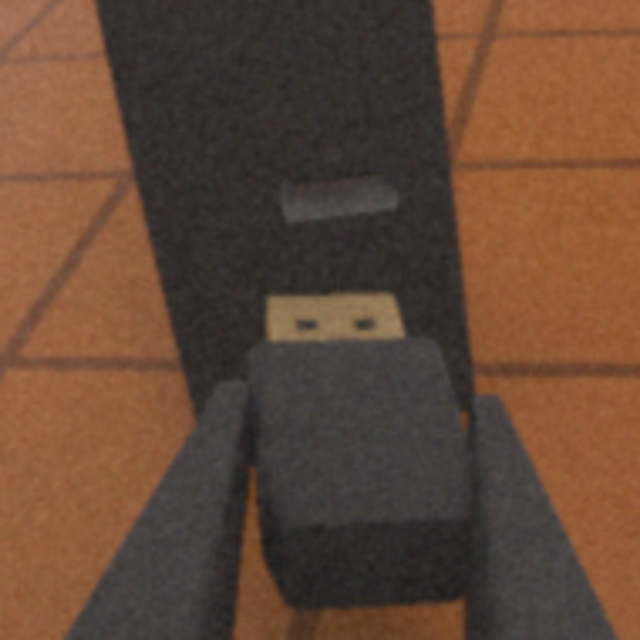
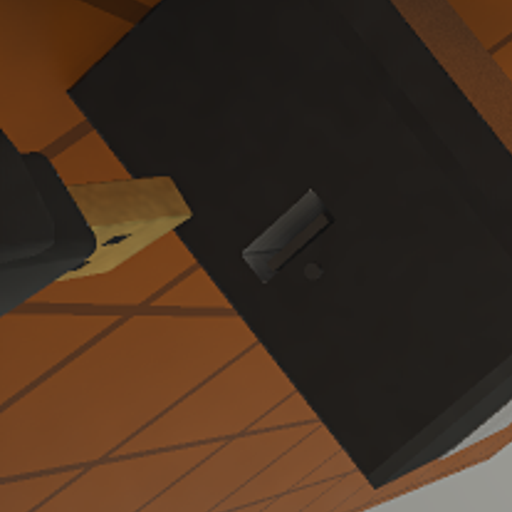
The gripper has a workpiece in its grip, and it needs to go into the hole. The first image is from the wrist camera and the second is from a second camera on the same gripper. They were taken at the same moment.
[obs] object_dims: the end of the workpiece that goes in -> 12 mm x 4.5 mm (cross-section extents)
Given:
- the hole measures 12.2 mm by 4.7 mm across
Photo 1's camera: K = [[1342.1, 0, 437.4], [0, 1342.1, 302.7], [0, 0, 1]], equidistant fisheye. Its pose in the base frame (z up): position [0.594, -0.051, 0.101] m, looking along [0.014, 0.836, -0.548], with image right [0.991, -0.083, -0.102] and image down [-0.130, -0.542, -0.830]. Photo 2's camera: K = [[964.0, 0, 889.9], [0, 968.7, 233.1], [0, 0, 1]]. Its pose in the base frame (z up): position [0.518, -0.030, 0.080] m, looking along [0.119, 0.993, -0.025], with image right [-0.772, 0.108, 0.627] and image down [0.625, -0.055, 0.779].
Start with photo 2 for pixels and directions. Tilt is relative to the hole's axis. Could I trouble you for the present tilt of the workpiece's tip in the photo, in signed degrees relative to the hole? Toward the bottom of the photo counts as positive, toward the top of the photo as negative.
-5°

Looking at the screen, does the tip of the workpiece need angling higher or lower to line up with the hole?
Lower

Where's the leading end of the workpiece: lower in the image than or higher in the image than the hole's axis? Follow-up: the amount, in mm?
2 mm higher

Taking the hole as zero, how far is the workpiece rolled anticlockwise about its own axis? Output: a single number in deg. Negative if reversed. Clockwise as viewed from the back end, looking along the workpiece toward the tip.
-10

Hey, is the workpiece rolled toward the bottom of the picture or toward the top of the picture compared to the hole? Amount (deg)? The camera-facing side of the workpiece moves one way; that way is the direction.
10 degrees down

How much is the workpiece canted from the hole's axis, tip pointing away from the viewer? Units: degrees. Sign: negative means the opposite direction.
-3
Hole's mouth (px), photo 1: (339, 195)
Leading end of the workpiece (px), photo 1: (330, 314)
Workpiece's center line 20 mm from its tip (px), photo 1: (352, 436)
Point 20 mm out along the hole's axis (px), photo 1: (343, 296)
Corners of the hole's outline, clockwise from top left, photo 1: (279, 184), (393, 168), (398, 207), (286, 222)
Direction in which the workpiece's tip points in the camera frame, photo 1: [-0.16, -0.50, 0.85]
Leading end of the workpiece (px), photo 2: (139, 224)
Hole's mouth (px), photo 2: (288, 237)
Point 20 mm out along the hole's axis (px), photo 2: (140, 249)
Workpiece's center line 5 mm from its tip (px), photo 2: (90, 231)
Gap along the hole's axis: 20 mm
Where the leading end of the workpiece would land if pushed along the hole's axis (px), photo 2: (287, 216)
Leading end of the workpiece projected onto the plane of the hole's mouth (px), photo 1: (327, 212)
